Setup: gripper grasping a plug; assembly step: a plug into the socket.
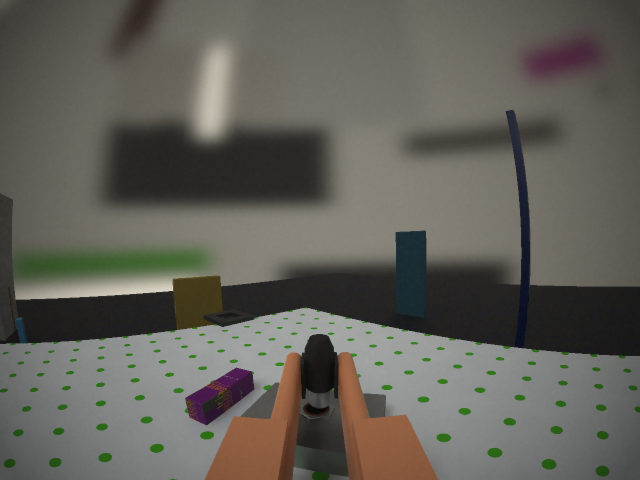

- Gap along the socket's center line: 0.0019 m

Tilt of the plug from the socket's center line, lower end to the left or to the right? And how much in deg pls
Left, 1 degree
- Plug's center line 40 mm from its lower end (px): (319, 346)

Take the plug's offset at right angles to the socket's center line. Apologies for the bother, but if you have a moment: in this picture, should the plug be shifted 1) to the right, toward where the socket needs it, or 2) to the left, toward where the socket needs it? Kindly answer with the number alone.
2

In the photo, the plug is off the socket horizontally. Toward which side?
The right side
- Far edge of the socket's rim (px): (316, 402)
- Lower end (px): (319, 404)

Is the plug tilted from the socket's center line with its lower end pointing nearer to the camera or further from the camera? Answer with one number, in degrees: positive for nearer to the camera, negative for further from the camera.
-1
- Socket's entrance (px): (316, 408)

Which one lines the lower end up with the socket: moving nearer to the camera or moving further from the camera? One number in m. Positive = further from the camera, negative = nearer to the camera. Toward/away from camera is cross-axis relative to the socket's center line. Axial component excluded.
-0.0013
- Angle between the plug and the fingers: 90 degrees
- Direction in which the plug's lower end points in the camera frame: [0.01, 1.00, 0.02]
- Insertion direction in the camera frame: [0.02, 1.00, -0.01]
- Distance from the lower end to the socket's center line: 0.0026 m
